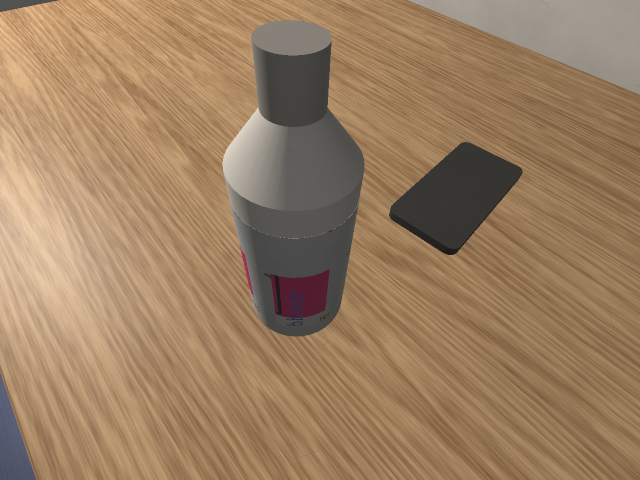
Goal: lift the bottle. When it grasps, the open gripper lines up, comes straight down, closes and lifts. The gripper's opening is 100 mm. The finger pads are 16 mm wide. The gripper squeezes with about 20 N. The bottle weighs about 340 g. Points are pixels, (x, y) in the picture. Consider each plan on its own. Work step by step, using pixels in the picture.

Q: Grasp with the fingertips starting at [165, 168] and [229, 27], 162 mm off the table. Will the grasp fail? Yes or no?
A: Way in: clear.
Between the pads: nothing. They close 12 mm to the side of it.
Answer: Yes

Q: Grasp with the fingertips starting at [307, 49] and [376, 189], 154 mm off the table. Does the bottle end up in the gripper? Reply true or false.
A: Way in: clear.
The fingers overlap it by 26 mm from their tips.
They meet a corner or a slope.
That's too steep for friction to hold.
Answer: false

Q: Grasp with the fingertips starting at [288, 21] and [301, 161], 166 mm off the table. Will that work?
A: Way in: clear.
The fingers overlap it by 14 mm from their tips.
Width at the pads: 27 mm
Once gripped, the pads press on it head-on.
Weight: about 340 g
Center of mass: [295, 231], 1 mm horizontally from the middle of where it's gripped
The pads can hold that.
Answer: Yes.
